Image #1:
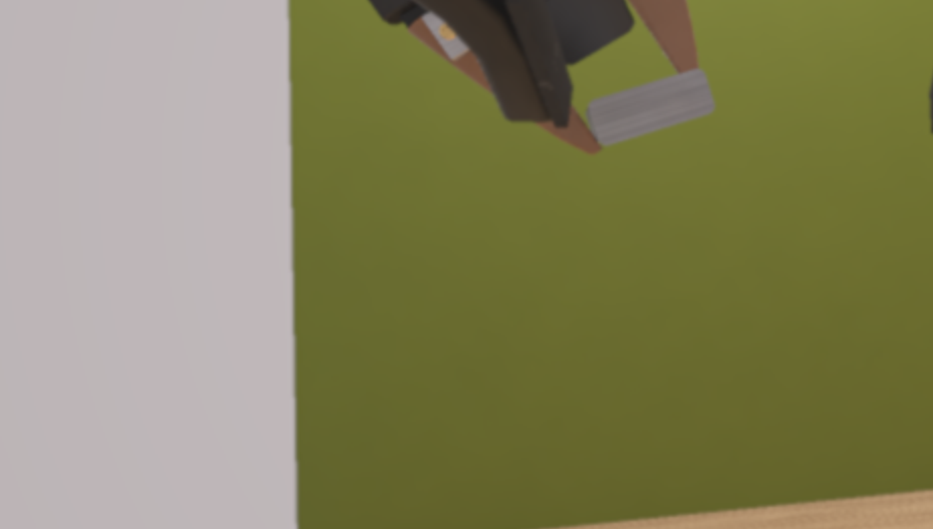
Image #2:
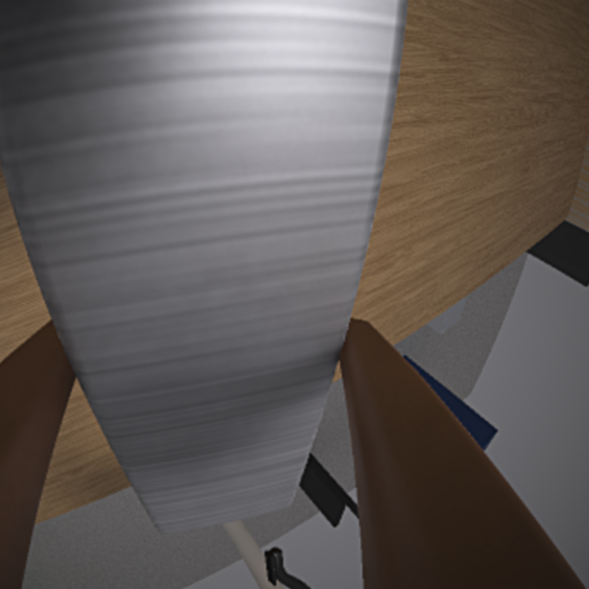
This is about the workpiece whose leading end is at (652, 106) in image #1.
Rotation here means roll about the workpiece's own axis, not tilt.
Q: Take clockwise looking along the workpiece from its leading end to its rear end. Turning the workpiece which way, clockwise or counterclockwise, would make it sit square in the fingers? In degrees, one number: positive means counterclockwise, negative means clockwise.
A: +16.6

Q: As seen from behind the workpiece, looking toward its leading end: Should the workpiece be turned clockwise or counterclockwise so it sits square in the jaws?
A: clockwise

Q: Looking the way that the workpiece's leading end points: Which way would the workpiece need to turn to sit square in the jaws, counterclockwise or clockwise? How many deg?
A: 16.6° clockwise
